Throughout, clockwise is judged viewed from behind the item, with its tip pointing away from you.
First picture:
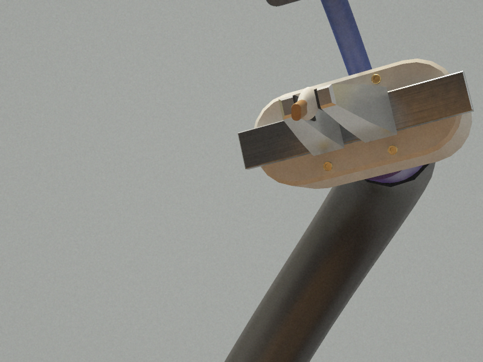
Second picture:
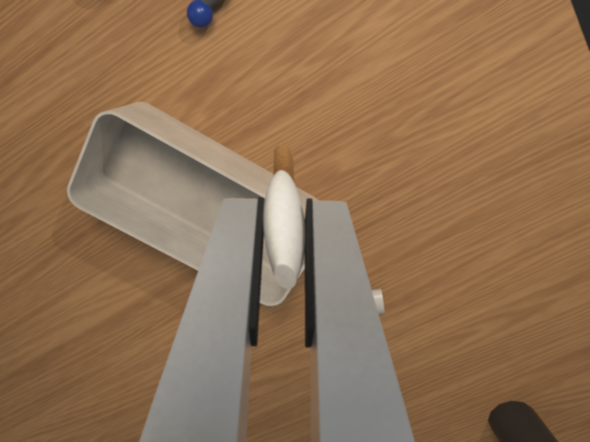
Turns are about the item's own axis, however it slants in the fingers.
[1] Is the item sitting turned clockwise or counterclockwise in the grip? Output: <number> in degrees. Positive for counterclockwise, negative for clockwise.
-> +17
